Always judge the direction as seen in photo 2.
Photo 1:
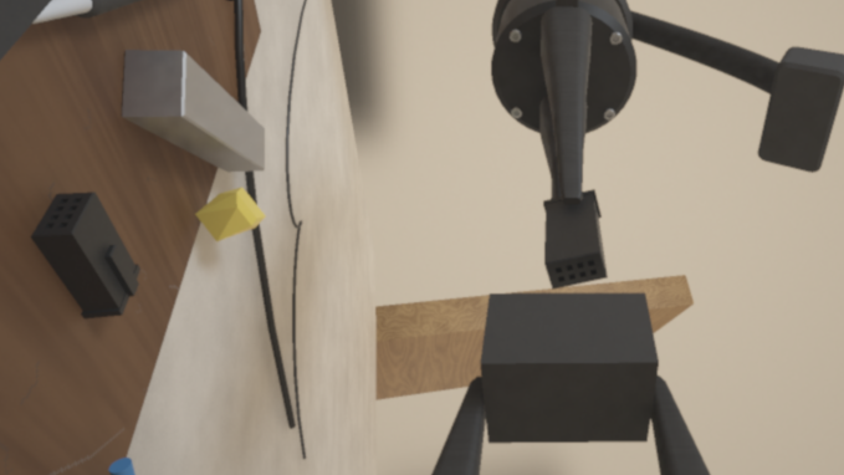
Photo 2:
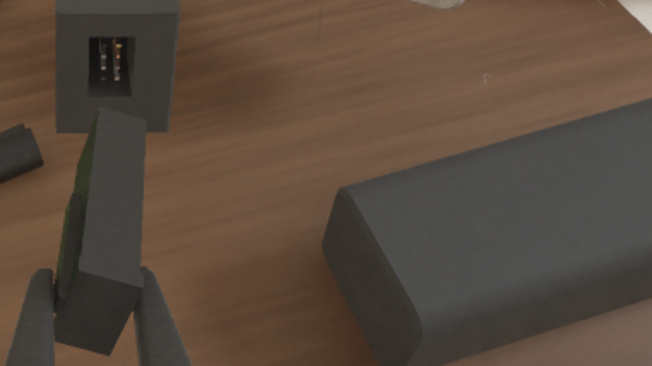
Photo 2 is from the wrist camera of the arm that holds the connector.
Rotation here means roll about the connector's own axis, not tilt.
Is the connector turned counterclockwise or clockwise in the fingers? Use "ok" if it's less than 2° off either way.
clockwise
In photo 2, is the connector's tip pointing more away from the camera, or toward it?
away
